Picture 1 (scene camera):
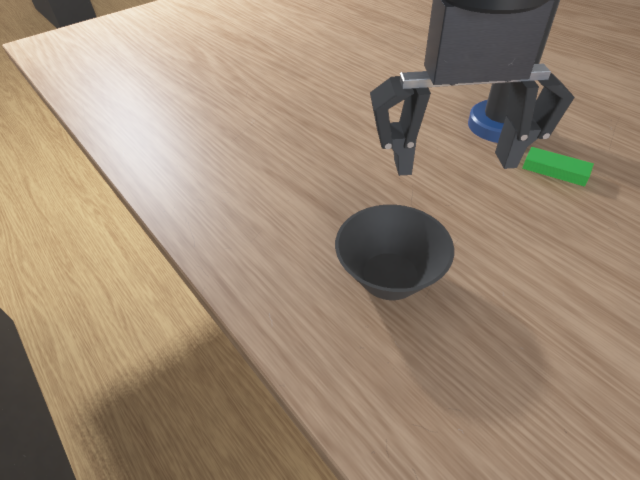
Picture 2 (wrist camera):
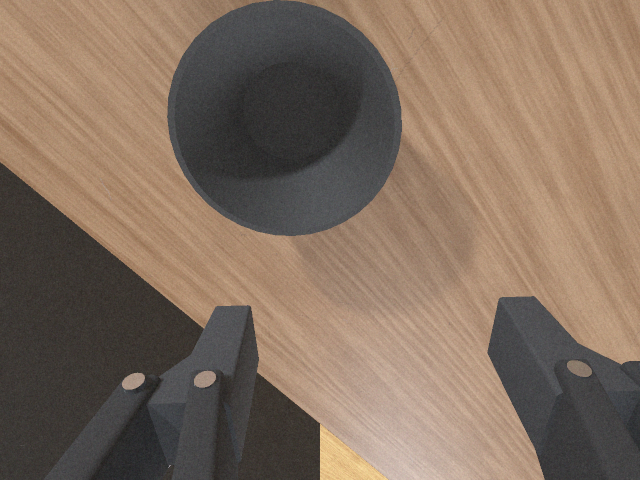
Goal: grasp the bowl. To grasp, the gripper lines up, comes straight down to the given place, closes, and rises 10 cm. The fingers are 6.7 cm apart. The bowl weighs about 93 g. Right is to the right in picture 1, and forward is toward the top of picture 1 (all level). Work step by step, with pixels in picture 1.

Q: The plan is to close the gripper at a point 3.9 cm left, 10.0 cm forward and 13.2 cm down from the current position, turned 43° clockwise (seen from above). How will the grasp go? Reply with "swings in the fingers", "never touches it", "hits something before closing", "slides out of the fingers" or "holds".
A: Open fingertips: (355, 193) and (404, 218)
Their height above the table: 3.2 cm
Way in: a finger hits the bowl at (415, 209).
Answer: hits something before closing
